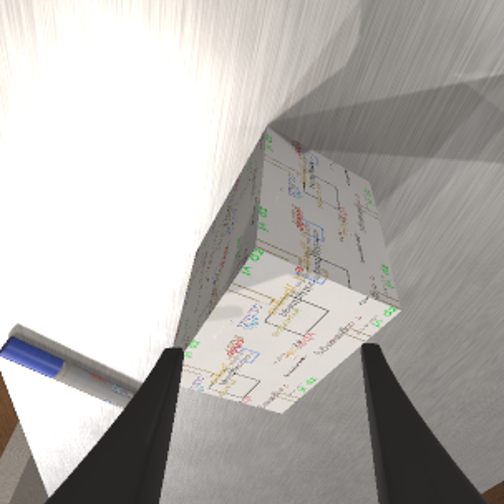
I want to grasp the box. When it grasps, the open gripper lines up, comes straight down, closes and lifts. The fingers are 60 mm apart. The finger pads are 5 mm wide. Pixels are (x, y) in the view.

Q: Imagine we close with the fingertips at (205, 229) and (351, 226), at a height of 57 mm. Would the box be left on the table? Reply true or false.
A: true
